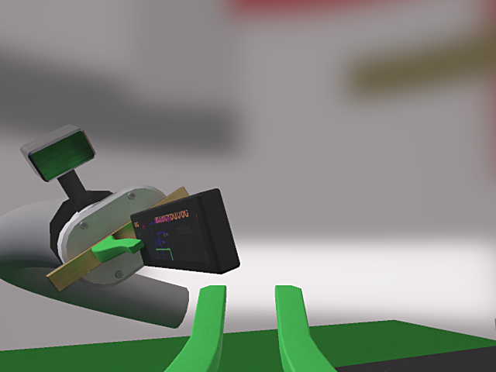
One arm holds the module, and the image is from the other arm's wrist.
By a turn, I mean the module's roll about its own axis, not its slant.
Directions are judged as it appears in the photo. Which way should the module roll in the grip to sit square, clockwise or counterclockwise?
counterclockwise

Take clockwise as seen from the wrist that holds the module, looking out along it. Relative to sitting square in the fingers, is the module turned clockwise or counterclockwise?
counterclockwise

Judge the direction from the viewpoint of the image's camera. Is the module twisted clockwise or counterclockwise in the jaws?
clockwise

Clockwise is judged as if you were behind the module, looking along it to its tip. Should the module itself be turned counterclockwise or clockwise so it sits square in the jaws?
clockwise

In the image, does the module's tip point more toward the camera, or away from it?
toward
